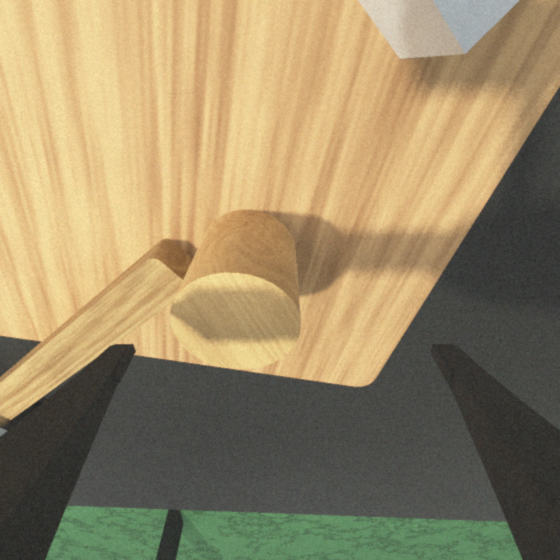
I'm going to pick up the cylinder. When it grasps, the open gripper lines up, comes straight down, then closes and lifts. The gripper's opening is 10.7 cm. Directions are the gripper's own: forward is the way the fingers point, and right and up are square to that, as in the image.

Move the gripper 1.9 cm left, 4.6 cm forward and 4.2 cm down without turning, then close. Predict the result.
It slips out as the fingers close.

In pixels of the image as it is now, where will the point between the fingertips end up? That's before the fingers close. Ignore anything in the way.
(248, 336)

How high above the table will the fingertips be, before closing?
4.1 cm

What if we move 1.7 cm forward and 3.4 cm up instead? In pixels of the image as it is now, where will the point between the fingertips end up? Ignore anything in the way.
(282, 241)

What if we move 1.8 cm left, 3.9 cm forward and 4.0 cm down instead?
(248, 343)

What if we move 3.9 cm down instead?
(282, 409)

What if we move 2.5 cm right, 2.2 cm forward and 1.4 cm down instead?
(338, 332)

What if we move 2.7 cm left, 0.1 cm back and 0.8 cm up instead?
(205, 334)

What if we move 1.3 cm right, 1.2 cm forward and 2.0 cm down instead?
(312, 357)

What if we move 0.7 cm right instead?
(302, 347)
